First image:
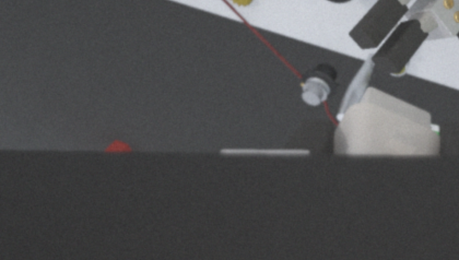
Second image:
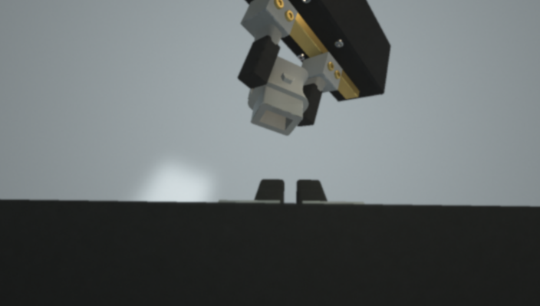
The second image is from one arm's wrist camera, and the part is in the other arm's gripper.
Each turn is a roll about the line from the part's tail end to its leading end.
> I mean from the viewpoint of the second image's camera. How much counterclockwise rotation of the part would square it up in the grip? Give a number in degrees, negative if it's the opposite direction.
-25.0
